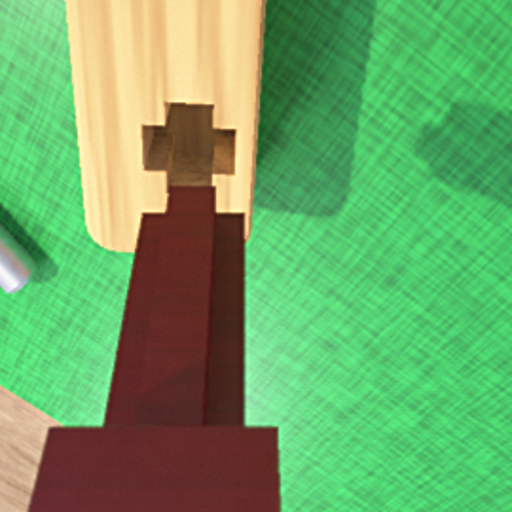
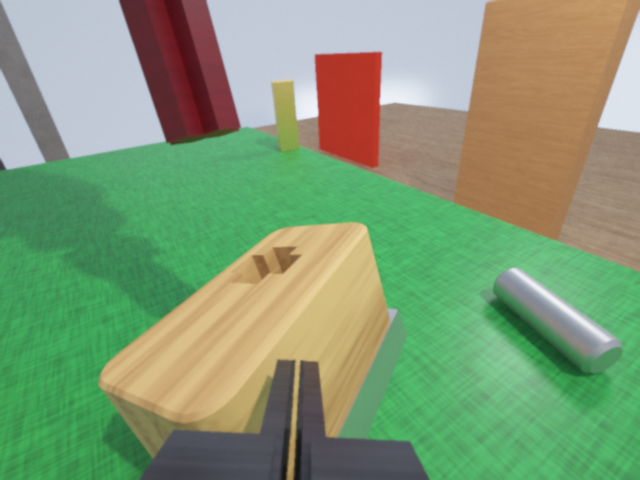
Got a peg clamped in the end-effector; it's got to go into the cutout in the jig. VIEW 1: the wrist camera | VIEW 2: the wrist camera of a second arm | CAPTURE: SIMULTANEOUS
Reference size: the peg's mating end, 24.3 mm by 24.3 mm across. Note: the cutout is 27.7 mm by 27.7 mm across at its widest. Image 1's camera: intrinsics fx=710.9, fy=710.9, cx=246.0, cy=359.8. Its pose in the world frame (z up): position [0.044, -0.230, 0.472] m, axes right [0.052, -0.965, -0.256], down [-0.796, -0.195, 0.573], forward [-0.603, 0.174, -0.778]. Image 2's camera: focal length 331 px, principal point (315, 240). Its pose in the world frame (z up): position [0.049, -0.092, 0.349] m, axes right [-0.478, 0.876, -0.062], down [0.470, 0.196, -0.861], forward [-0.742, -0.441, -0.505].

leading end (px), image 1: (195, 230)
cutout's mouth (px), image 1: (189, 150)
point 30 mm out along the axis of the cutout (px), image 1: (182, 192)
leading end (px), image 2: (205, 136)
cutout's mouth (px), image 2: (265, 263)
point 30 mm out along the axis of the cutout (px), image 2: (237, 192)
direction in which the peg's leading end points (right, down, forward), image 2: [0.22, 0.94, 0.26]
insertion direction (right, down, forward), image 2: [0.29, 0.88, 0.37]
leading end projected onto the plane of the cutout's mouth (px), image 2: (257, 263)
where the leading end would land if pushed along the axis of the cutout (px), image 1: (204, 151)

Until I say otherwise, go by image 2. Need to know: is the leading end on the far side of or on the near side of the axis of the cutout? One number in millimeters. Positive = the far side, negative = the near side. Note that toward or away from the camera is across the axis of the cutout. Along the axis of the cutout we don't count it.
+3.5

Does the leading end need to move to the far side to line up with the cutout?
no

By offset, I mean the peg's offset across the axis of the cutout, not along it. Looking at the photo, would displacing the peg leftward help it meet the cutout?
No

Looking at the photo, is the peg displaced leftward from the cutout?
Yes

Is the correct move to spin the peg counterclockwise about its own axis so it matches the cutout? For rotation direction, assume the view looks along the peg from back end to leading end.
no

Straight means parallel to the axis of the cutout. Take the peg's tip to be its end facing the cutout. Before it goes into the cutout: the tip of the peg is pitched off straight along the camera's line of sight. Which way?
Toward the lens

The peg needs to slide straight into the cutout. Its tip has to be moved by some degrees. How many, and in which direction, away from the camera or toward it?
6 degrees, away from the camera.

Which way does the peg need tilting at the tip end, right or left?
Right
